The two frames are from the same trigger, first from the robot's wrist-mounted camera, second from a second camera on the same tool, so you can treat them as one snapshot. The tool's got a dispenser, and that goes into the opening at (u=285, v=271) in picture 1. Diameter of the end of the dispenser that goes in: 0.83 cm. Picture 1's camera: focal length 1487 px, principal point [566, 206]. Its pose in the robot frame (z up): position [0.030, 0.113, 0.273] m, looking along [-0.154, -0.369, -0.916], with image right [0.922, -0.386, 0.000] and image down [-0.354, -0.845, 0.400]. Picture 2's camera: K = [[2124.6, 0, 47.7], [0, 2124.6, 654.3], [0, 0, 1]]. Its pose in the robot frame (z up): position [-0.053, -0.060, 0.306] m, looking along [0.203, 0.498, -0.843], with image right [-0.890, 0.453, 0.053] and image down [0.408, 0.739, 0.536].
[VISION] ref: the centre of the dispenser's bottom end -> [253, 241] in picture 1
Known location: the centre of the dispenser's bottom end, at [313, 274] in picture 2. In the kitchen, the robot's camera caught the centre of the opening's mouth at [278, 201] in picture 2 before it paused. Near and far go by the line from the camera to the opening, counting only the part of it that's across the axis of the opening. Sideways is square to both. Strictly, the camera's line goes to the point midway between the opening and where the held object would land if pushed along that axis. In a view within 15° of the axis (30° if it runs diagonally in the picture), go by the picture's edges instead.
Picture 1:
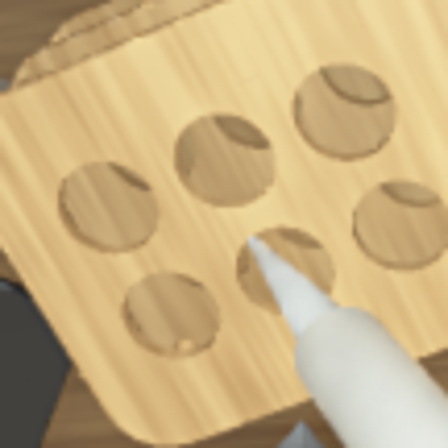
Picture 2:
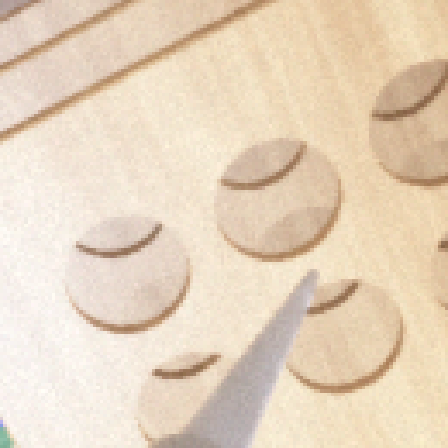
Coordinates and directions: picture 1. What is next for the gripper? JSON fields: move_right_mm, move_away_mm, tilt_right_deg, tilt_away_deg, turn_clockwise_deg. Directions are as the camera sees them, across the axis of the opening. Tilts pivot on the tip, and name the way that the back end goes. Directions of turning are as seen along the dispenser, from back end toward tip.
{"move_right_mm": 6.2, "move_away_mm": 5.4, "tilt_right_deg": -20, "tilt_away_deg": 16, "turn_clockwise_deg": 0}
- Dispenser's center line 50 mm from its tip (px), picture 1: [353, 366]
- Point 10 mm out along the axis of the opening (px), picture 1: [273, 301]
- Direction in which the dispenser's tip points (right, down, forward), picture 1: [-0.42, -0.28, 0.86]
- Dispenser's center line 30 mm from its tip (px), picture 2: [237, 405]
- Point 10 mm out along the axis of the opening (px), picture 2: [290, 232]
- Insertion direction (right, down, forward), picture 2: [-0.05, -0.54, 0.84]
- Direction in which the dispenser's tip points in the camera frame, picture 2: [0.36, -0.60, 0.71]
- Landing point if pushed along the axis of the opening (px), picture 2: [306, 258]
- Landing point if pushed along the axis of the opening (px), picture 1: [259, 227]

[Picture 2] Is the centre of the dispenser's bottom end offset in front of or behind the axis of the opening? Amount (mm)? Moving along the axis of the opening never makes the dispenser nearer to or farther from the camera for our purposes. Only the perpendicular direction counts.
Behind, 8.2 mm

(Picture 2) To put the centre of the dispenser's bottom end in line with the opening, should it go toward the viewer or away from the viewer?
Toward

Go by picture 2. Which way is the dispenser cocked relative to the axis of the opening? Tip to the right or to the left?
Right

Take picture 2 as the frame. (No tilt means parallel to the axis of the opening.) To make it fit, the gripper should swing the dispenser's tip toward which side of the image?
Left
